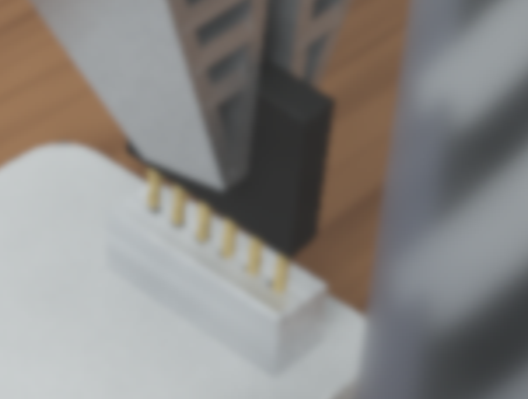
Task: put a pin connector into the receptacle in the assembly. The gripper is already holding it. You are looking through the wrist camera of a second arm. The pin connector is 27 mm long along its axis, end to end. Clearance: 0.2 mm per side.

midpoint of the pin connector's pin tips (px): [215, 246]
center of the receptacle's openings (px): [214, 244]
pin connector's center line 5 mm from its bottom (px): [218, 213]
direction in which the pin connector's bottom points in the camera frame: [-0.04, 0.73, 0.68]
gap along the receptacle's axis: 1.2 mm
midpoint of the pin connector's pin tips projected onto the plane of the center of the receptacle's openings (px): [215, 254]
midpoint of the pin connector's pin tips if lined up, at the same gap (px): [214, 235]
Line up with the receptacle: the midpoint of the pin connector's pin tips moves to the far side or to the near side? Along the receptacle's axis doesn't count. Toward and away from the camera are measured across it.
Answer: far side
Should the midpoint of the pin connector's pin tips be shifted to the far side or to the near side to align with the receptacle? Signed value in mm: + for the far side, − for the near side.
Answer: 1.7
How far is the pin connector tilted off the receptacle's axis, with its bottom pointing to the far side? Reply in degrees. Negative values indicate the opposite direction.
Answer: 7
